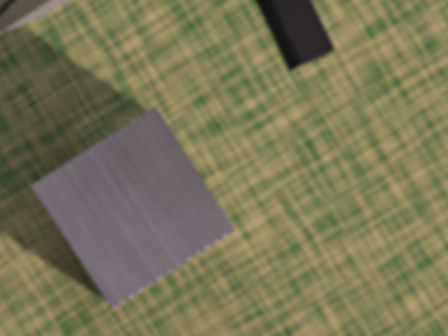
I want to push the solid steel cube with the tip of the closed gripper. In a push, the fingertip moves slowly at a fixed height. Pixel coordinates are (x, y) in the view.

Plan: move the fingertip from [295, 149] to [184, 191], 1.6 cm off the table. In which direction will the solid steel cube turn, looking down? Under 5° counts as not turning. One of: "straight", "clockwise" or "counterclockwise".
straight
